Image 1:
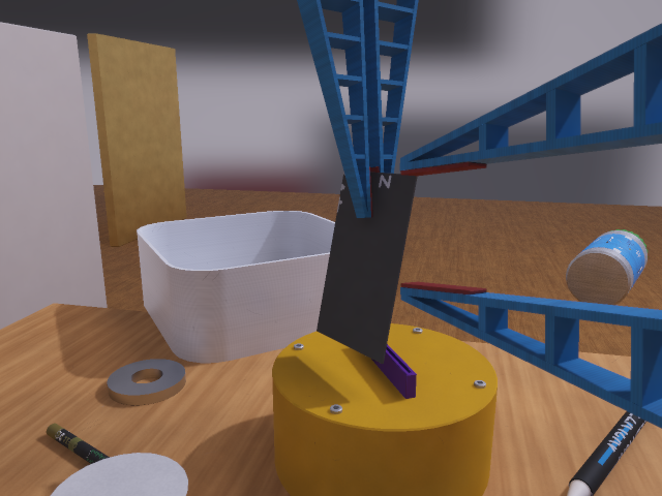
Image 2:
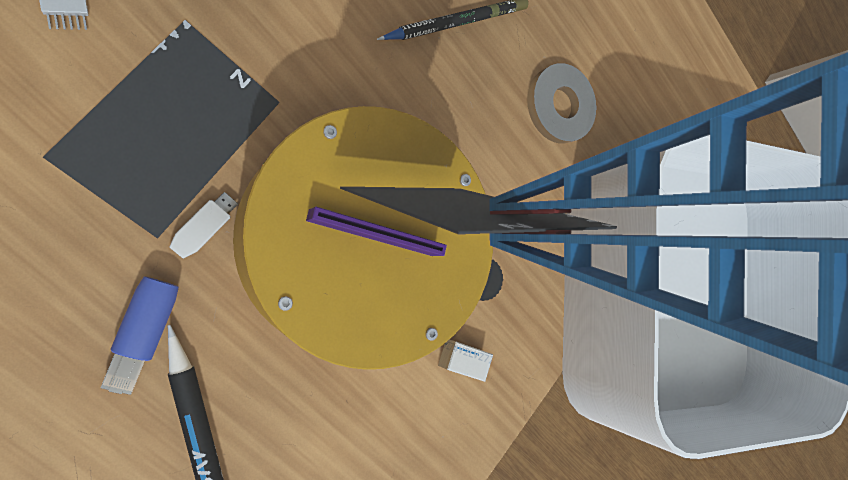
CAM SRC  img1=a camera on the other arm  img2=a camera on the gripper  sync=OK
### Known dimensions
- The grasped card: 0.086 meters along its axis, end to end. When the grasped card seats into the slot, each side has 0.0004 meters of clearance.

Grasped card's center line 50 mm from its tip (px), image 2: (470, 208)
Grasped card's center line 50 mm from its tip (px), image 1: (364, 246)
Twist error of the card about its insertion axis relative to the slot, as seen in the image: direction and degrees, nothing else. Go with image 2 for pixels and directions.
counterclockwise 16°
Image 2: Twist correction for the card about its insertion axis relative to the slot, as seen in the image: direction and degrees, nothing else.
clockwise 16°
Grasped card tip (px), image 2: (403, 188)
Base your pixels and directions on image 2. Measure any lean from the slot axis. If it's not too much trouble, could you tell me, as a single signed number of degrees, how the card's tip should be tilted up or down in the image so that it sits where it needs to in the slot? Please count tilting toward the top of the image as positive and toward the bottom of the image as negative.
-15°
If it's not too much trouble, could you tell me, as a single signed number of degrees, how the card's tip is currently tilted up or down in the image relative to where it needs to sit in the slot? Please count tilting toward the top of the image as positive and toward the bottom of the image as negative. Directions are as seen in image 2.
+15°
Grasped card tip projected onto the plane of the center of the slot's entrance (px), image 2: (401, 189)
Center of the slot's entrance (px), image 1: (385, 347)
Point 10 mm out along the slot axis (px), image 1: (386, 328)
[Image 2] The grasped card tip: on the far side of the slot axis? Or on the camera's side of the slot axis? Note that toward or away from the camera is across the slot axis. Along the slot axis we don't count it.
Far side
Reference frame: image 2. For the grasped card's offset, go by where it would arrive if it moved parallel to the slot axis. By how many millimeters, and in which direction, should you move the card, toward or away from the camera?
12.0 mm toward the camera
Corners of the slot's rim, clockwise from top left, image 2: (320, 212), (441, 247), (440, 251), (319, 216)
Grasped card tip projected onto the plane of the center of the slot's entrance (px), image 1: (347, 349)
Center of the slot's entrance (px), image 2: (383, 232)
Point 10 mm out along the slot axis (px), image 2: (392, 231)
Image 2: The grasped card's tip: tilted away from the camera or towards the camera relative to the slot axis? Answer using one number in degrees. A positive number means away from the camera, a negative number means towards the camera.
-1
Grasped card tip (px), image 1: (347, 346)
